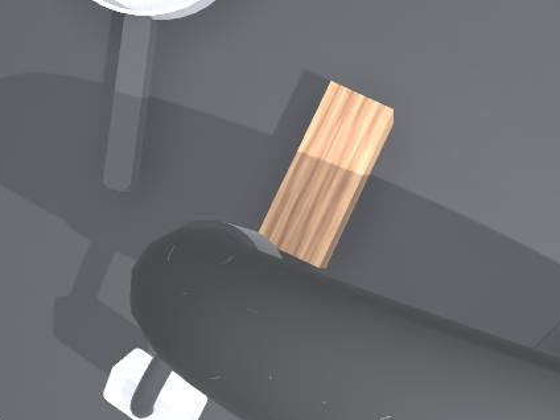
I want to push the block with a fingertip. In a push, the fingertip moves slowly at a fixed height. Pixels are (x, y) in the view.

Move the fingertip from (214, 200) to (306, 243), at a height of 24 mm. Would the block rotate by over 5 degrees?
Yes
